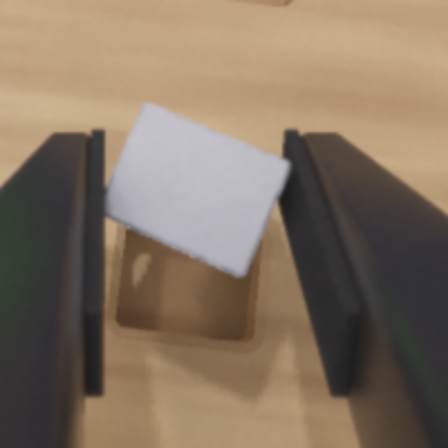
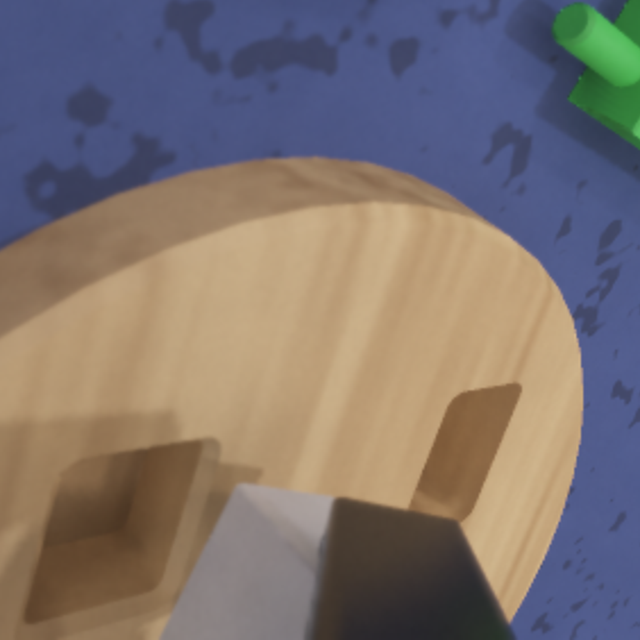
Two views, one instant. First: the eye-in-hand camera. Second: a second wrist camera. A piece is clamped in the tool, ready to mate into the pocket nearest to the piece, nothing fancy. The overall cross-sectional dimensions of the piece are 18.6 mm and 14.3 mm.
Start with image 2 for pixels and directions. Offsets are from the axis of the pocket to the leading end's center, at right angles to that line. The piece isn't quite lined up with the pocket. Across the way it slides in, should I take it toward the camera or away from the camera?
toward
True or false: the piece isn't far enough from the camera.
False
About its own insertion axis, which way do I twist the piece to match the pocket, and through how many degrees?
Counterclockwise, through 17 degrees.
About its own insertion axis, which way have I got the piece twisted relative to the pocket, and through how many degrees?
Clockwise, through 17 degrees.
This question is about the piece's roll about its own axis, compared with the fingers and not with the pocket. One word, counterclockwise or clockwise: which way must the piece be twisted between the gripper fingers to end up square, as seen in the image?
counterclockwise
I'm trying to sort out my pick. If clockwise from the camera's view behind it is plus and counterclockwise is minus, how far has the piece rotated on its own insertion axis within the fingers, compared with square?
24°
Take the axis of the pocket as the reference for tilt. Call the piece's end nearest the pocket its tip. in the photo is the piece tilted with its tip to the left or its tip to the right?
left
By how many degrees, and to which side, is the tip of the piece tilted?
3° to the left
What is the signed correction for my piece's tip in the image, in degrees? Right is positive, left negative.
3°
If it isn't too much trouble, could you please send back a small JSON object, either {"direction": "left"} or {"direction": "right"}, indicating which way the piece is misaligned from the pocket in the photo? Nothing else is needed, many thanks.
{"direction": "right"}
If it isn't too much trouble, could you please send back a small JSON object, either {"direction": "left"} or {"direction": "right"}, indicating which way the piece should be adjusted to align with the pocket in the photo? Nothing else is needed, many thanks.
{"direction": "left"}
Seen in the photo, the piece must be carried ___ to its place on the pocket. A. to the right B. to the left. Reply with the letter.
B
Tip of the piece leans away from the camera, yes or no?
Yes
